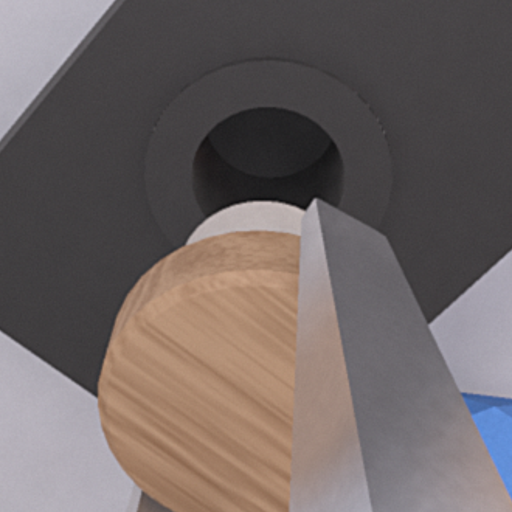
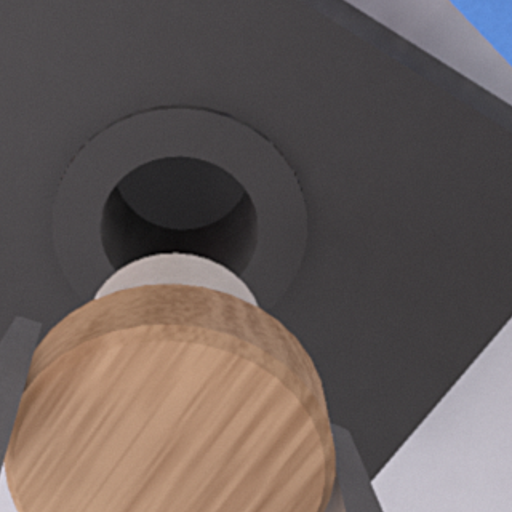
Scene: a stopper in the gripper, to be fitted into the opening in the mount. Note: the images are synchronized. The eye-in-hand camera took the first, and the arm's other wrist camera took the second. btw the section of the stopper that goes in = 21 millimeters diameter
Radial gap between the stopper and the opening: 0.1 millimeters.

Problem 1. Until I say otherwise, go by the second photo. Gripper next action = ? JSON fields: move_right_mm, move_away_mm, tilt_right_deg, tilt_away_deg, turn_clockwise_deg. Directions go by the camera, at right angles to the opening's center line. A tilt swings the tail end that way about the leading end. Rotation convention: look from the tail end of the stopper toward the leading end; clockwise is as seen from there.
{"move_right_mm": 0.0, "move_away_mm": 0.0, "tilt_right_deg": 0, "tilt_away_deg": 0, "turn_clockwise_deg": 0}
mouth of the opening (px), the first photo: (267, 178)
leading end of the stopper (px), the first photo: (263, 278)
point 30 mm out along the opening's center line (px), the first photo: (263, 292)
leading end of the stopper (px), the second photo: (174, 333)
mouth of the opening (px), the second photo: (179, 230)
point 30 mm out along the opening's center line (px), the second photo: (173, 347)
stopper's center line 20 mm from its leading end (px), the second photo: (169, 443)
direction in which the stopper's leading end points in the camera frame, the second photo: [0.04, -0.40, 0.92]
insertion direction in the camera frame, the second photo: [0.04, -0.39, 0.92]
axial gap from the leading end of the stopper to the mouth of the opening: 2.70 cm
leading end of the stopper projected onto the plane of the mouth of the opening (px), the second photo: (179, 230)
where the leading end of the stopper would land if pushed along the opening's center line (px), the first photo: (267, 178)
